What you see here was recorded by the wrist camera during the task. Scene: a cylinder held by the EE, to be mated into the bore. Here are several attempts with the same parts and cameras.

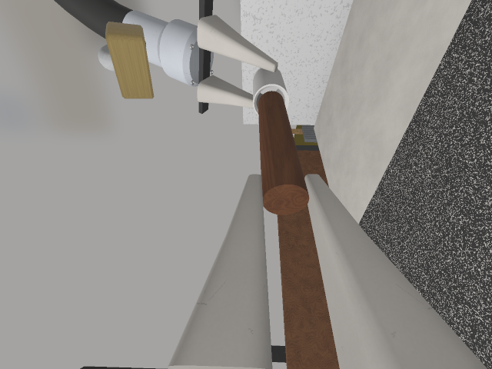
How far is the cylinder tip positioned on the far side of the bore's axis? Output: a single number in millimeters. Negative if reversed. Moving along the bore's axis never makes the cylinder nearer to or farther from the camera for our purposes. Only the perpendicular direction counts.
0.0

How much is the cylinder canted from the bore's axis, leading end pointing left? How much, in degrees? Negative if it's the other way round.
0

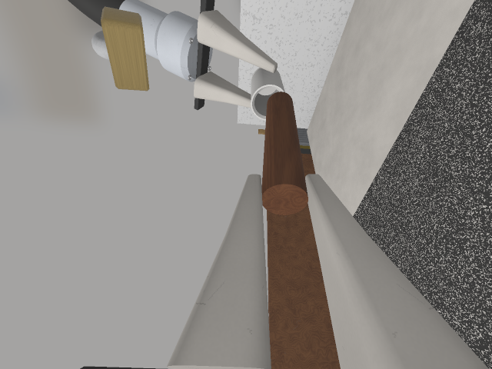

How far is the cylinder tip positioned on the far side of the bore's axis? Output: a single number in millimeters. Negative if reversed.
3.1

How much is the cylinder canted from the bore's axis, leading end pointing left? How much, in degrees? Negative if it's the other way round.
-4

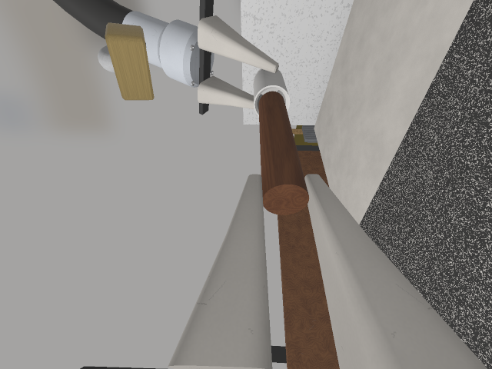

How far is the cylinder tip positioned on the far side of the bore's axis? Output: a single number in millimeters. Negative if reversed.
-0.1

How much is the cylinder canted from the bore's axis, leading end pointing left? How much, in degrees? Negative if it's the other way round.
0

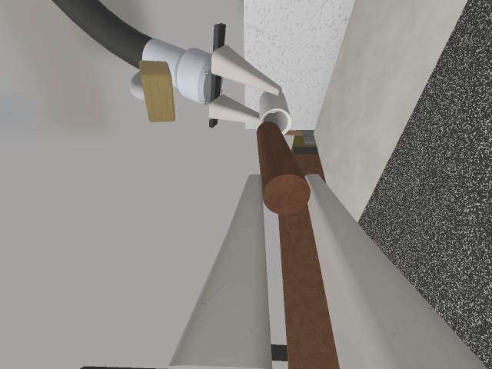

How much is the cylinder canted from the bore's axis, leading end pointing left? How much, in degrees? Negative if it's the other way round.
3
